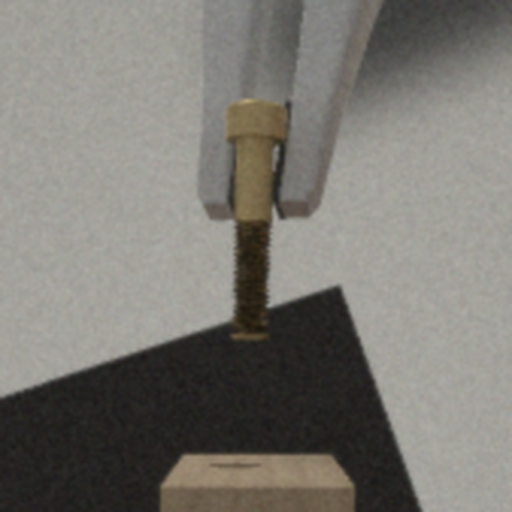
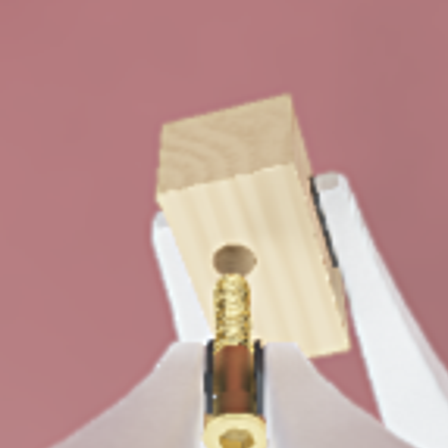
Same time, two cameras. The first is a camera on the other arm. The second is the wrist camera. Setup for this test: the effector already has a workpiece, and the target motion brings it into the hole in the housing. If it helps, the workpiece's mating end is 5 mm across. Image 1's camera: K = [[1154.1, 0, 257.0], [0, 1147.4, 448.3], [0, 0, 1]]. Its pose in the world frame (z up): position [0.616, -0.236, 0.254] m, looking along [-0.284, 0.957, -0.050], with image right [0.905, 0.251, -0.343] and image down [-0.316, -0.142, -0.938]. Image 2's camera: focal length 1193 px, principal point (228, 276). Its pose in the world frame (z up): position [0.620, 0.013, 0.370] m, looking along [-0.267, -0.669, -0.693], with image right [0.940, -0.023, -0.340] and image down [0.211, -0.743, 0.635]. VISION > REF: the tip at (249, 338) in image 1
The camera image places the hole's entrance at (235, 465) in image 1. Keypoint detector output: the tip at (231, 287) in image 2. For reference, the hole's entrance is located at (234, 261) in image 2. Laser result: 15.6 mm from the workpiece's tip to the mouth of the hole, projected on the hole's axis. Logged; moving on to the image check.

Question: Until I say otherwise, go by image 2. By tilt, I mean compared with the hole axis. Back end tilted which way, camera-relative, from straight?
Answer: Toward the camera.

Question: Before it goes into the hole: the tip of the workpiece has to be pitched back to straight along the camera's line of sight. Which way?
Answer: Toward the lens

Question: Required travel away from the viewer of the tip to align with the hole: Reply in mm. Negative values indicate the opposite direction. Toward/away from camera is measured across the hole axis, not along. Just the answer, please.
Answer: 8

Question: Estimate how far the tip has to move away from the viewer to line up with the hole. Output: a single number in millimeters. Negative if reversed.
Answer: 8

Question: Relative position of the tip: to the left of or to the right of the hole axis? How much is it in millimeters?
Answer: 0 mm

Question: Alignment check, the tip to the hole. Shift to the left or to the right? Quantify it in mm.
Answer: 0 mm
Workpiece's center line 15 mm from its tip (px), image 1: (253, 219)
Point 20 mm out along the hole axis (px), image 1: (235, 300)
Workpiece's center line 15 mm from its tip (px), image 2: (234, 360)
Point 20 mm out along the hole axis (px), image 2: (234, 352)
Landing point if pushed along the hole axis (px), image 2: (231, 219)
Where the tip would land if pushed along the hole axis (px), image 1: (249, 460)
